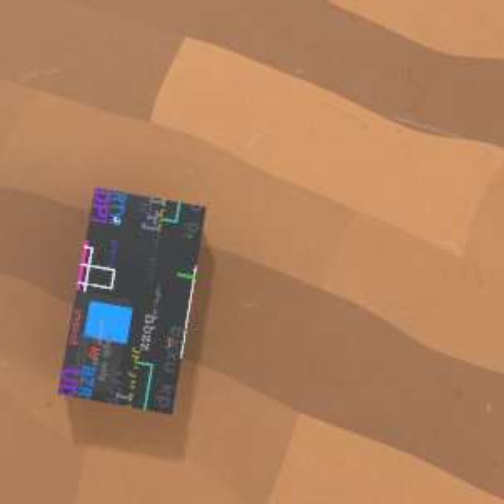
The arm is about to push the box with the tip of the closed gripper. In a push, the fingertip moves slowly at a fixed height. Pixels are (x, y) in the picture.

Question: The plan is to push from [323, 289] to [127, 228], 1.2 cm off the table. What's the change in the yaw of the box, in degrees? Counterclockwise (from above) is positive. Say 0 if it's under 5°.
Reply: 47
